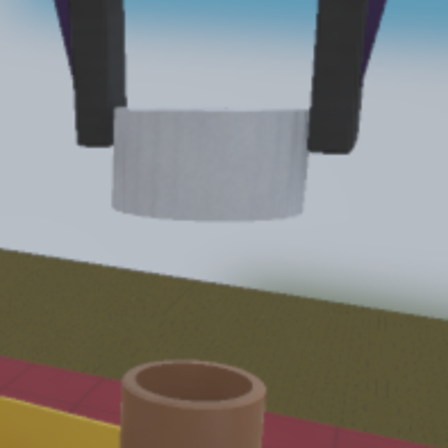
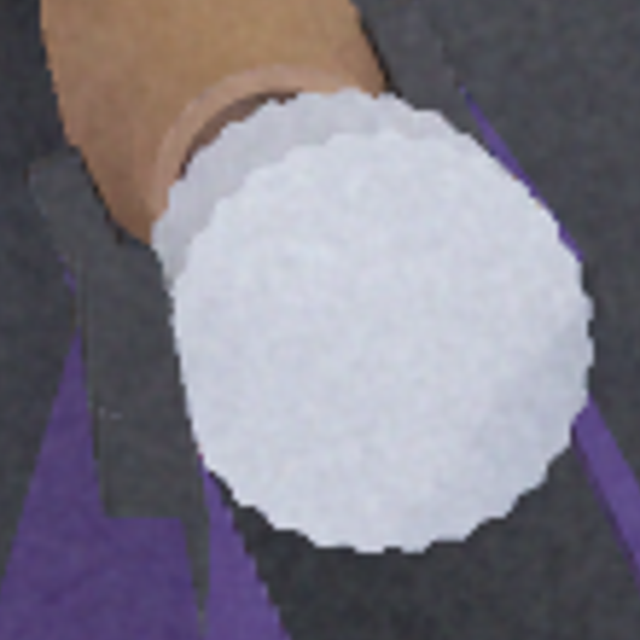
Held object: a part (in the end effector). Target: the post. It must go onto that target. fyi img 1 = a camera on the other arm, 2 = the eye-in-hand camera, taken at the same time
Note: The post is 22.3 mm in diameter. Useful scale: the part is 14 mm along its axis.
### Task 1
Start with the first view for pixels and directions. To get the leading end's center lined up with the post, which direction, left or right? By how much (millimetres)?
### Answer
0.1 mm left
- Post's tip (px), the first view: (193, 380)
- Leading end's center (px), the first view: (205, 208)
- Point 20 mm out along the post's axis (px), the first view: (201, 255)
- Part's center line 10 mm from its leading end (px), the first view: (209, 139)
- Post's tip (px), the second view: (283, 197)
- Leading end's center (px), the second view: (340, 281)
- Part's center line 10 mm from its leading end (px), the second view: (367, 323)
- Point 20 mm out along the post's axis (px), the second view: (323, 261)
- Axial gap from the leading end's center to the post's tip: 27.0 mm
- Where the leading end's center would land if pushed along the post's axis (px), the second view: (284, 191)
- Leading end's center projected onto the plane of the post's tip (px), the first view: (193, 380)
